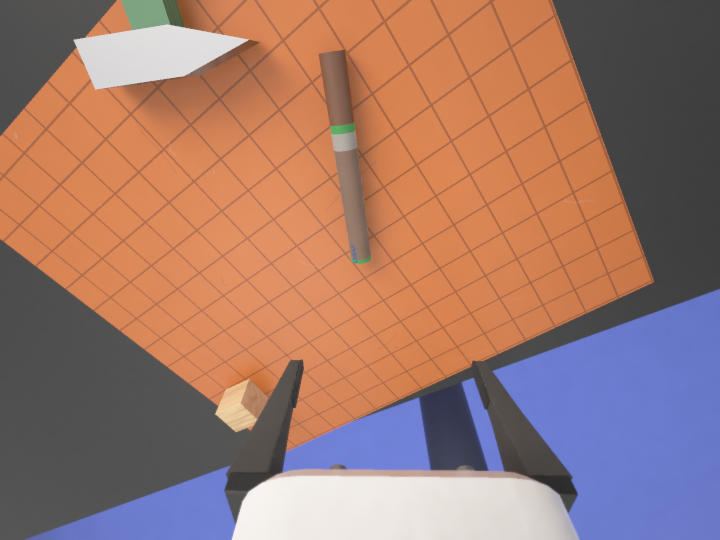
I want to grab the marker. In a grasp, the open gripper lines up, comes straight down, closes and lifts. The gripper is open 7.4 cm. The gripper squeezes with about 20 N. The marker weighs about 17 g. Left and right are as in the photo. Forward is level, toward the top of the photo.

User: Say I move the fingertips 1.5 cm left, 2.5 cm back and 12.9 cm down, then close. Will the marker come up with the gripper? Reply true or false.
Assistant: false
